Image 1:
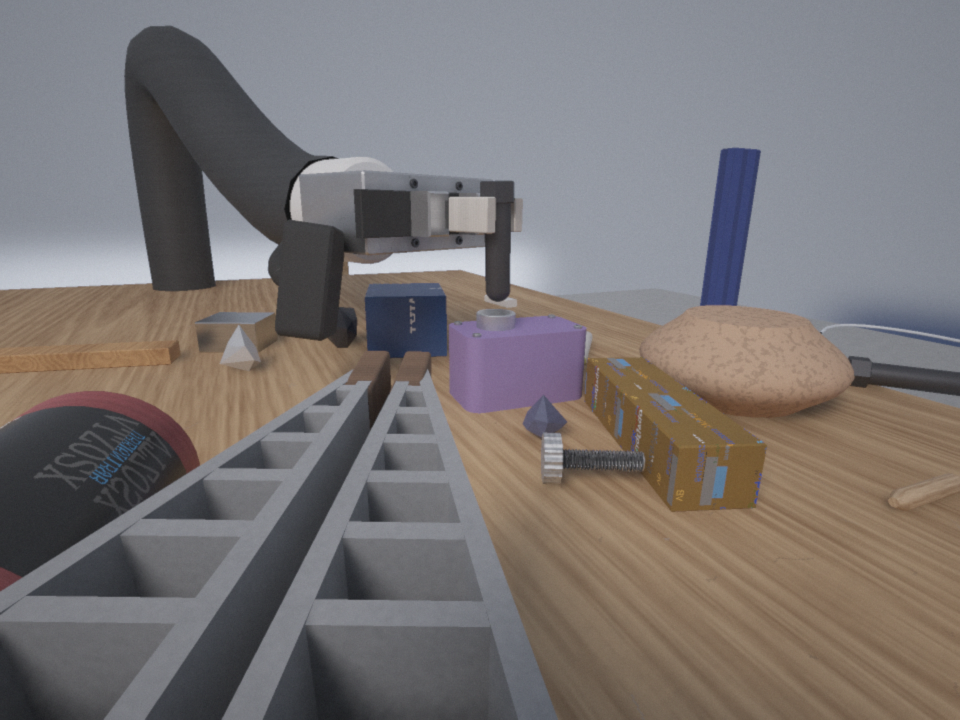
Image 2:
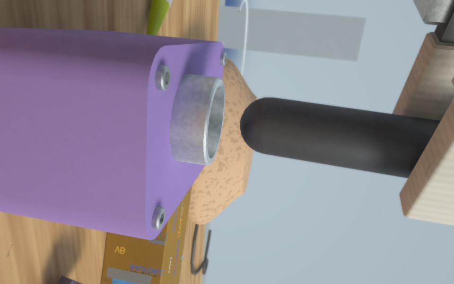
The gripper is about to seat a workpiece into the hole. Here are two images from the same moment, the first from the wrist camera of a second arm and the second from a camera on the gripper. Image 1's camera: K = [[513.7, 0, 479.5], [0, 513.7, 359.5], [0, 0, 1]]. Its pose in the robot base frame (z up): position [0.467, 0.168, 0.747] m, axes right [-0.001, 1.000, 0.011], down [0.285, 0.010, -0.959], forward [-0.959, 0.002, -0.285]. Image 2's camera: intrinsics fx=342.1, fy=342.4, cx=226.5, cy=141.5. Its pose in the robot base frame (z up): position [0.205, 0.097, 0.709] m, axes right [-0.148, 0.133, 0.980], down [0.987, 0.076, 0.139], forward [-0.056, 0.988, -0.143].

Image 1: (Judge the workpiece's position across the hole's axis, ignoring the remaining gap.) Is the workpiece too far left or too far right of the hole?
right
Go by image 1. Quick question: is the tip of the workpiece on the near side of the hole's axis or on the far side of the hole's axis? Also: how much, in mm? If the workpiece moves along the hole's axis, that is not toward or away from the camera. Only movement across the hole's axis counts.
Far side, 1 mm
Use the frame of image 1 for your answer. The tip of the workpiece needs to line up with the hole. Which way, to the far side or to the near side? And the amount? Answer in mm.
Near side, 1 mm
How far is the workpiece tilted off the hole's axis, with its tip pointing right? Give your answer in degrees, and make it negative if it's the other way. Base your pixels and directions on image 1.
1
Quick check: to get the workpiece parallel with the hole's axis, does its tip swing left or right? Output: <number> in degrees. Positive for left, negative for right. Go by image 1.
1
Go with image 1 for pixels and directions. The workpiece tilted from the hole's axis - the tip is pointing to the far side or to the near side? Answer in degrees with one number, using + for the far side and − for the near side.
1
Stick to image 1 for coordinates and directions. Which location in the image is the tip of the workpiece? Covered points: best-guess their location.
[498, 301]
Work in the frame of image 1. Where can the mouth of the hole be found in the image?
[496, 312]
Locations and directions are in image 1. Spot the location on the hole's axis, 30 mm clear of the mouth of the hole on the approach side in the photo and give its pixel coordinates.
[497, 255]
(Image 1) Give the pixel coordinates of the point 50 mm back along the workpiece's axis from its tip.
[497, 203]
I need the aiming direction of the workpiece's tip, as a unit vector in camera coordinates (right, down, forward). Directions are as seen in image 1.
[0.02, 0.95, 0.31]
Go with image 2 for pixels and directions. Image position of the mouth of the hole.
[216, 122]
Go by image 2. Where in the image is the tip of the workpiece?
[240, 121]
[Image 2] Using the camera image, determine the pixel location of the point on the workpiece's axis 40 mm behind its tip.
[421, 149]
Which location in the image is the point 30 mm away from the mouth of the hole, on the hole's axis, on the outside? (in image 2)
[346, 139]
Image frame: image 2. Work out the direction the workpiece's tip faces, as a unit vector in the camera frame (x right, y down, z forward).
[-0.97, -0.16, 0.17]
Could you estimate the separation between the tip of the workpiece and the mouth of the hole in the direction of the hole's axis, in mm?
6 mm
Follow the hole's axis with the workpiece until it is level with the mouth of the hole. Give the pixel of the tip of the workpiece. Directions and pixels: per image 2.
[217, 118]
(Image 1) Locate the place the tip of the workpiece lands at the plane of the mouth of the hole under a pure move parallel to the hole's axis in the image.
[497, 312]
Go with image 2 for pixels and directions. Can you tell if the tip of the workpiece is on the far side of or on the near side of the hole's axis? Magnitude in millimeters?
Far side, 1 mm
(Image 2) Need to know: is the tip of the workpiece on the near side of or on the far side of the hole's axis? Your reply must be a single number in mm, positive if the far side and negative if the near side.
1
